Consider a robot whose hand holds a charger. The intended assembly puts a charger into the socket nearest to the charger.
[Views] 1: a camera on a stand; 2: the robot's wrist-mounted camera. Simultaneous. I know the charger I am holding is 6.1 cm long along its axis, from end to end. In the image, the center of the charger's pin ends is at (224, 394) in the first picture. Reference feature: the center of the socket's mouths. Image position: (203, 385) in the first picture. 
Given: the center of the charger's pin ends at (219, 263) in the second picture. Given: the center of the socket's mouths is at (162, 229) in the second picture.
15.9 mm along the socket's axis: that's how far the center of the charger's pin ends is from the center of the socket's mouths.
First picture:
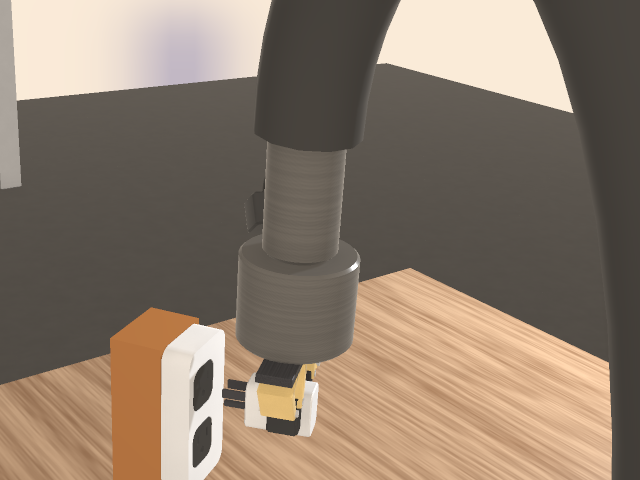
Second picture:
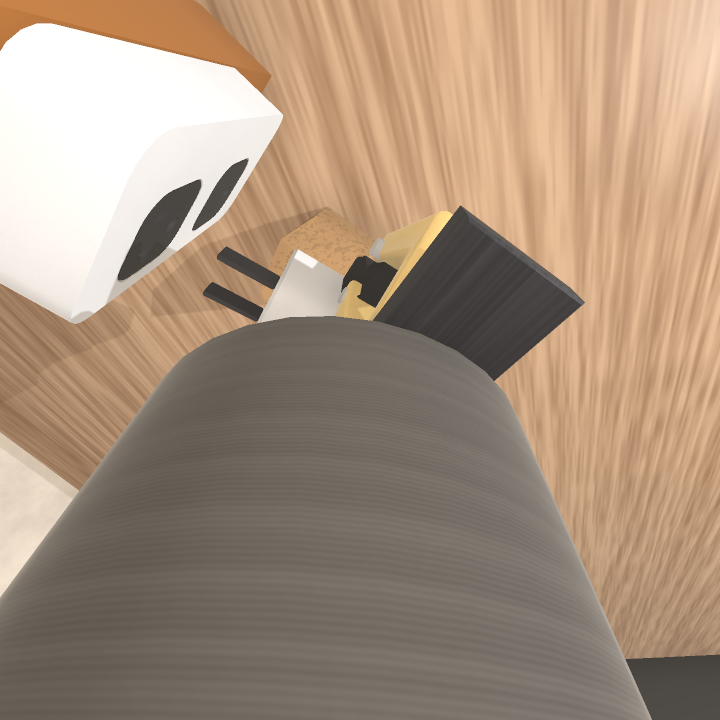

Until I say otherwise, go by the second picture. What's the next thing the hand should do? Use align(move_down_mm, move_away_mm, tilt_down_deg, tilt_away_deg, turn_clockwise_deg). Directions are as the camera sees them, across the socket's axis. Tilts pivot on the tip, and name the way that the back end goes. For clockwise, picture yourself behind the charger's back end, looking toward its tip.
align(1.7, -2.8, 8, 4, 1)
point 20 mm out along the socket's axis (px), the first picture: (230, 391)
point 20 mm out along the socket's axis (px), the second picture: (228, 276)
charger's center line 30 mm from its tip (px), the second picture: (310, 312)
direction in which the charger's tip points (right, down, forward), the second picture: [-0.85, -0.44, -0.30]
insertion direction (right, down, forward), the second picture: [-0.75, -0.55, -0.37]
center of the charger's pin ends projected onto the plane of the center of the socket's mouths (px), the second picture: (168, 226)
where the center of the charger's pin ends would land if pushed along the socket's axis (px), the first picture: (203, 389)
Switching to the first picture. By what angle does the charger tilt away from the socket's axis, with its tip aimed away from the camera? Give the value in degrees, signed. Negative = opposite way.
-8
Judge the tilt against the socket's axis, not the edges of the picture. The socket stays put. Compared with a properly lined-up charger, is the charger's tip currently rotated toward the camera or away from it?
The tip is rotated 8° toward the camera.
